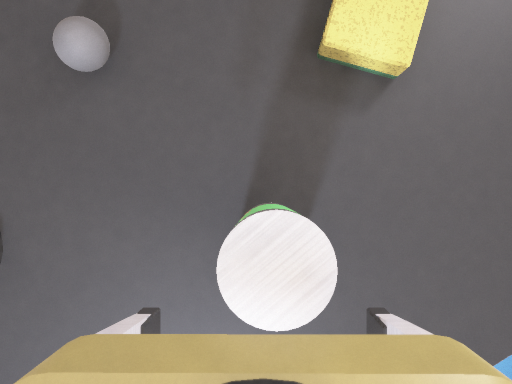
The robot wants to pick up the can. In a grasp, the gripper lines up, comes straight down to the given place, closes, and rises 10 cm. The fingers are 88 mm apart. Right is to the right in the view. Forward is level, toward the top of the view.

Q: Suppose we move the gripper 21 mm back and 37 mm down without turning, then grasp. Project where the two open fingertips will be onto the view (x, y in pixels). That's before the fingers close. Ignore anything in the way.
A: (180, 340) and (345, 340)

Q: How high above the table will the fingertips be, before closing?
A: 100 mm

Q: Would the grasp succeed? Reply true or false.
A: false

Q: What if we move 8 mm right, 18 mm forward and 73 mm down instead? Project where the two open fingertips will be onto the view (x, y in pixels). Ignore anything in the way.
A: (206, 255) and (344, 255)

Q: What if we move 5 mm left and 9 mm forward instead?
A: (149, 306) and (354, 306)
